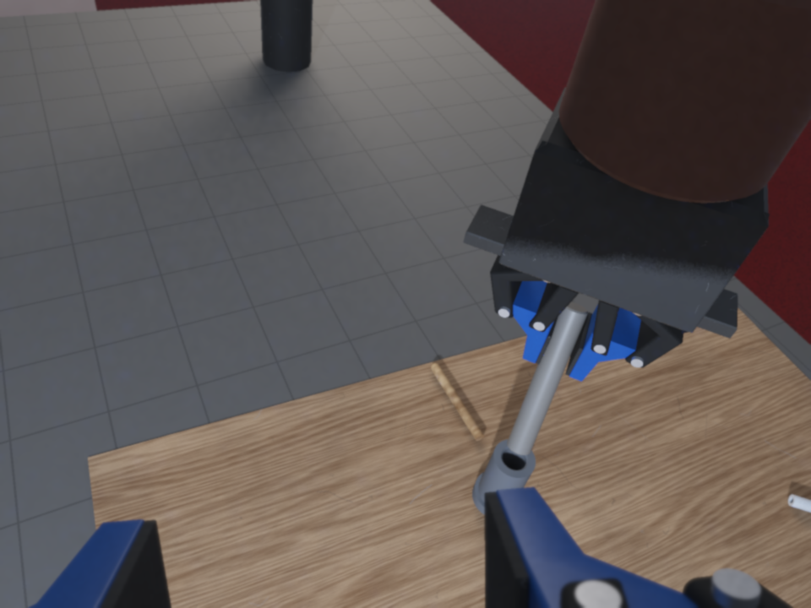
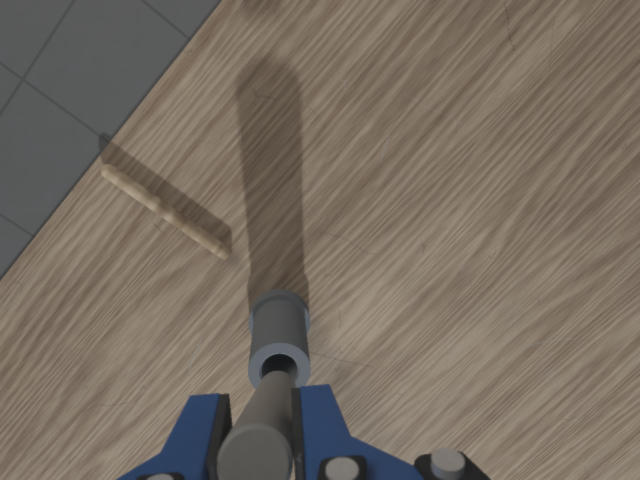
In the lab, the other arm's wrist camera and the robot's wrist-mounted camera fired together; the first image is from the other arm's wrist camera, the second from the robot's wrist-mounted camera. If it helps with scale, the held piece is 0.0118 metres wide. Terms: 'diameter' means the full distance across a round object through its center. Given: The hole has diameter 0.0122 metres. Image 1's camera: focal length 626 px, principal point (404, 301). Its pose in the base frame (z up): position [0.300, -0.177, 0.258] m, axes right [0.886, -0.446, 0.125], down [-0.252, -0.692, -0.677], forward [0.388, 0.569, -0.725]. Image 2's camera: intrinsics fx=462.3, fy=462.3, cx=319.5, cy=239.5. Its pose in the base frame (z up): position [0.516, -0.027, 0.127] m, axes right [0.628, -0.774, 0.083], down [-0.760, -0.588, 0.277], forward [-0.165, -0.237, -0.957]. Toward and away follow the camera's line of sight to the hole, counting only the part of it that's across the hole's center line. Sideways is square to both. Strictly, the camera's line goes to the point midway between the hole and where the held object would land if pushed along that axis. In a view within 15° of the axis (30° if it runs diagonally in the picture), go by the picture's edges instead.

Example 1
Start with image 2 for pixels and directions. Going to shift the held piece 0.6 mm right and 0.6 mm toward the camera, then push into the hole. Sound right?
No. Tilt the held piece's back end 2° right and 26° away from the camera, pivoting on its tip. Then make that move, and slide it straight in.
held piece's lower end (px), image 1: (518, 448)
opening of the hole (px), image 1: (514, 458)
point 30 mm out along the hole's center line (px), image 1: (531, 425)
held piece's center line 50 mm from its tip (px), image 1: (554, 358)
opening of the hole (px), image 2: (279, 371)
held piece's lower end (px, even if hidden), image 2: (277, 389)
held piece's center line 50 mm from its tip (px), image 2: (266, 426)
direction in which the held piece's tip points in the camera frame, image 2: [-0.04, 0.17, 0.98]
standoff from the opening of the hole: 9.9 mm
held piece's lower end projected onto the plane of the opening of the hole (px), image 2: (277, 372)
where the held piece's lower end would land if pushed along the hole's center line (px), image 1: (513, 458)

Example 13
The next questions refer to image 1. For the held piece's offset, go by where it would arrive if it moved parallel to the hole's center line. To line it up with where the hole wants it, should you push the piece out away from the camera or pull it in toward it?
Push out

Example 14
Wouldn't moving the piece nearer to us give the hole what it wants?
No
